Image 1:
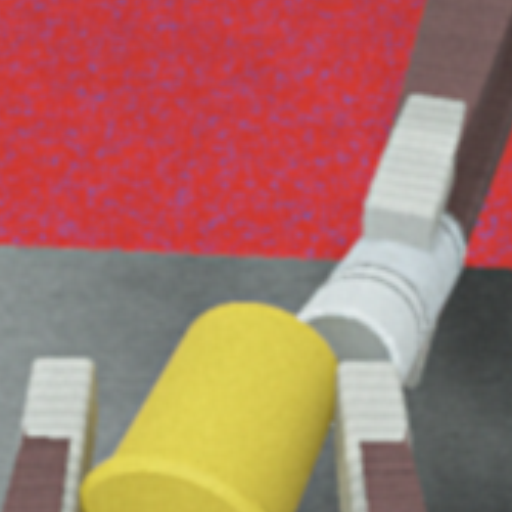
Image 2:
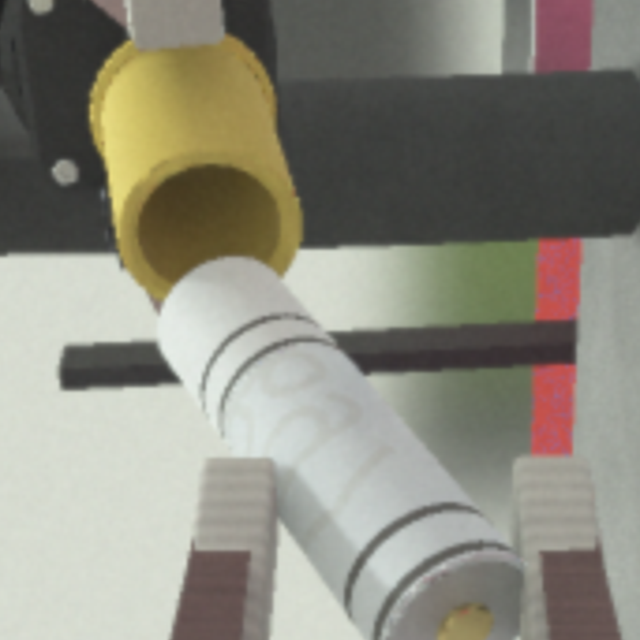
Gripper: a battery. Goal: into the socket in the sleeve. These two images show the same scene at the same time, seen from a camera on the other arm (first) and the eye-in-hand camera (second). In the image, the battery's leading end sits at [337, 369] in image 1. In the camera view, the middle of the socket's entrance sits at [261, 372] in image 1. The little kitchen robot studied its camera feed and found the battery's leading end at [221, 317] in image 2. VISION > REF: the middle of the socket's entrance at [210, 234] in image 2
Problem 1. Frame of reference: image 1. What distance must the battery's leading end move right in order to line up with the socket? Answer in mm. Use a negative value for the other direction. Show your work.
Tip at [337, 369], socket at [261, 372]
Gap along the axis ≈ 4.5 mm
Pushed straight in, it lands at [329, 387]
Its miss has a component of 67.8 px right
Scale that way ≈ 7.05 px/mm
Offset = 67.8 / 7.05 = 9.6 mm
Answer: -9.6

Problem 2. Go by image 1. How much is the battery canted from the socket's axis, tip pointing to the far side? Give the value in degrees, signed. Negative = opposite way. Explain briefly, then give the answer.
Tip at [337, 369]
50 mm back along its center line: [401, 270]
If it were straight, that would be at [410, 198]
The difference has a component of 63.3 px to the far side
At about 4.91 px/mm, that's 63.3 / 4.91 = 12.9 mm
Its rear end leans asin(12.9 / 50) = 15° that way, so its tip points to the near side
Answer: -15
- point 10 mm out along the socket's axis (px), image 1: [281, 332]
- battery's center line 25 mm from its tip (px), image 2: [300, 418]
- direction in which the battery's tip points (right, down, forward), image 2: [-0.44, -0.58, 0.68]
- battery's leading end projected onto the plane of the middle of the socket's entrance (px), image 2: [217, 299]
